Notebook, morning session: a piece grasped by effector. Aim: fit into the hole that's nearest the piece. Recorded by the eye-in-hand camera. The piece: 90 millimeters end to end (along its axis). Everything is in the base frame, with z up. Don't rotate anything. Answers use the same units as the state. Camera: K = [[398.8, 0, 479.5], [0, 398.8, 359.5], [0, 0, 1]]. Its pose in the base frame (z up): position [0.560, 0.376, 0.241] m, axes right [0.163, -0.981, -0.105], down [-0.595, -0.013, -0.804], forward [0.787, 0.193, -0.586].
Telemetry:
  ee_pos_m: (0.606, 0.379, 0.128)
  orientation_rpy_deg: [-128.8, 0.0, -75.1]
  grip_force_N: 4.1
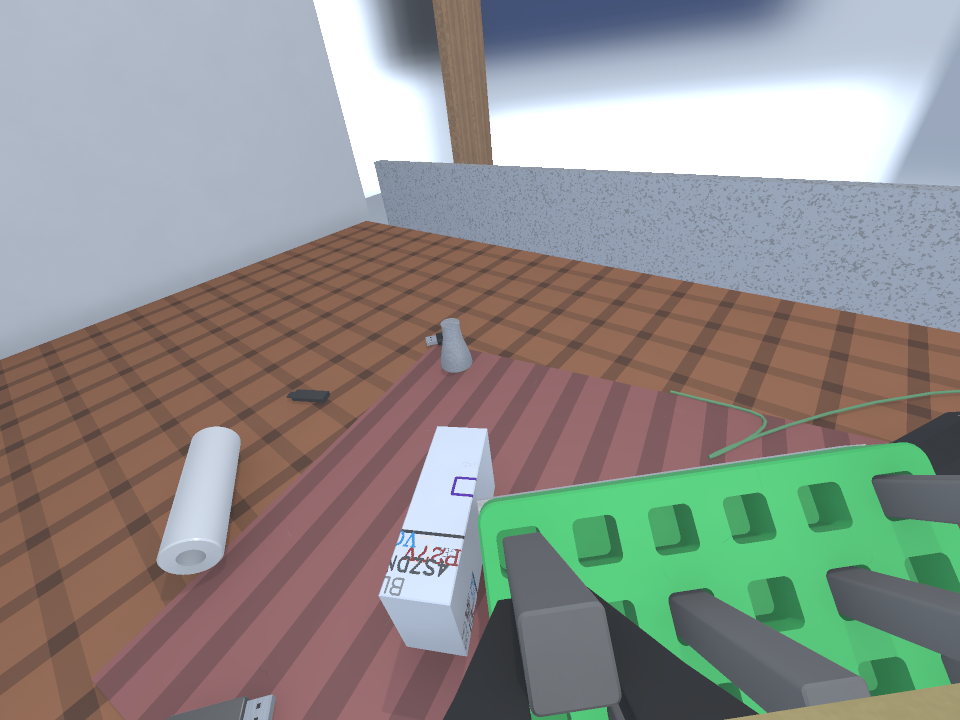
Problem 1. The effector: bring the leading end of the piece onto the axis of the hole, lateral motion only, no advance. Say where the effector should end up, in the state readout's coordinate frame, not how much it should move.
(0.605, 0.379, 0.127)

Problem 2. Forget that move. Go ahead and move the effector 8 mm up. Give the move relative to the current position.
(0.000, 0.000, 0.008)
